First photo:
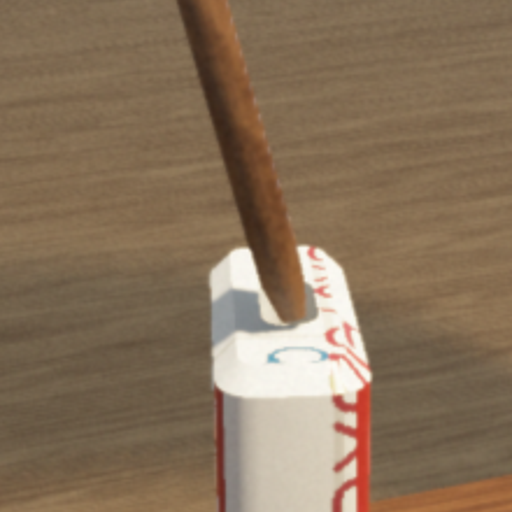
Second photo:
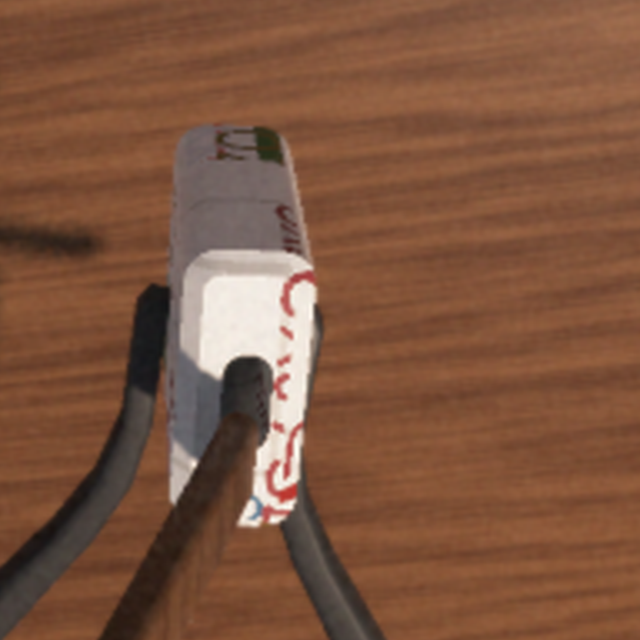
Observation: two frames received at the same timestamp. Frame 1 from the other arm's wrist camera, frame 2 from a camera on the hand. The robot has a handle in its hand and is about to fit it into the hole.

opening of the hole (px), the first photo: (288, 301)
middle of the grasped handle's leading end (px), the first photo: (292, 311)
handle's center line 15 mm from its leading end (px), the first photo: (246, 154)
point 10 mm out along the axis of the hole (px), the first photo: (287, 198)
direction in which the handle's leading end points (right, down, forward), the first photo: [0.27, 0.95, 0.17]
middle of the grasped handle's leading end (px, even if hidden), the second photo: (244, 443)
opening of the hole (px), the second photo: (245, 404)
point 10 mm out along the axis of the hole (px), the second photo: (251, 451)
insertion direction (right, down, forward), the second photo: [0.11, -0.43, 0.90]
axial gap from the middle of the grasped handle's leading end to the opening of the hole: 0.8 mm
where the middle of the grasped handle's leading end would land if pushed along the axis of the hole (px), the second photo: (244, 440)
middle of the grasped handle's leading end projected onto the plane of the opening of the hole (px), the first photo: (292, 319)
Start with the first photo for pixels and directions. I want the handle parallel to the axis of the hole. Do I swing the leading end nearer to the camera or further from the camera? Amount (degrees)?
4 deg further
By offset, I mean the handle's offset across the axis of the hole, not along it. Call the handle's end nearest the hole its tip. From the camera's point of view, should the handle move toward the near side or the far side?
Toward the far side.
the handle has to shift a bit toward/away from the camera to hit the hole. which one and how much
away, 4.3 mm
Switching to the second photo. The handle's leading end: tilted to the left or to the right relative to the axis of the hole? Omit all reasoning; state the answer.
right
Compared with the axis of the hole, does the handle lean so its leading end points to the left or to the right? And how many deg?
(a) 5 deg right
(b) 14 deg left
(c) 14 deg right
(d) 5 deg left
c
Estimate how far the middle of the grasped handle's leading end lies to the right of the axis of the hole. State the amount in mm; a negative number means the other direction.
-0.6
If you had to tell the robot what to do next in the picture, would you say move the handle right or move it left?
I'd say move it right.
